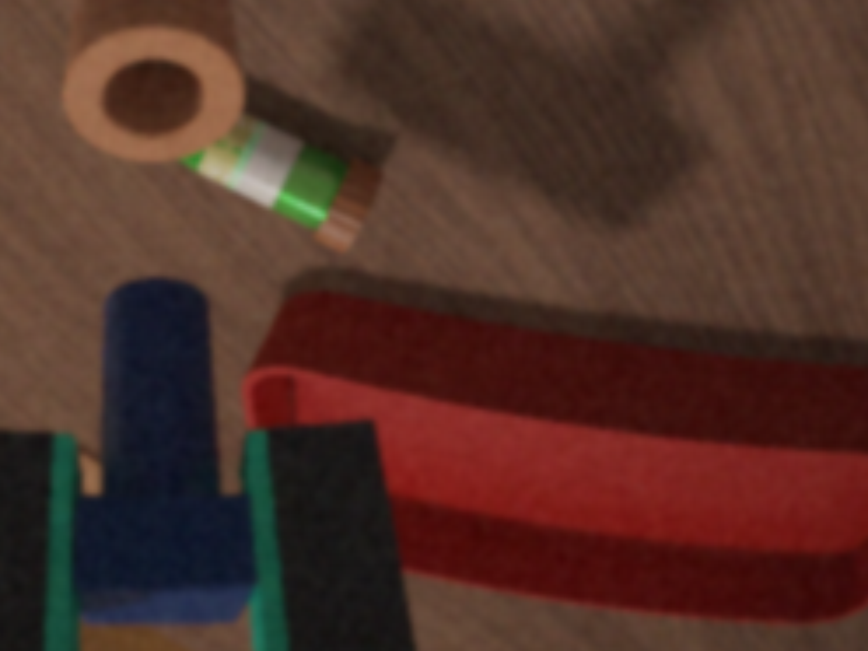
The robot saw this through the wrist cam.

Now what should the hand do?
It's lined up and straight, so guide it straight in.
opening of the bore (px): (154, 100)
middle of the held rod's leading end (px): (156, 307)
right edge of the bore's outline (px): (205, 99)
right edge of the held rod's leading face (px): (209, 305)
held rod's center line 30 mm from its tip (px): (162, 554)
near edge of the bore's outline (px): (153, 60)
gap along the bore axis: 37 mm
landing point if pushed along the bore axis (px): (152, 96)
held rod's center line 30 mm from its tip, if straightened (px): (163, 554)
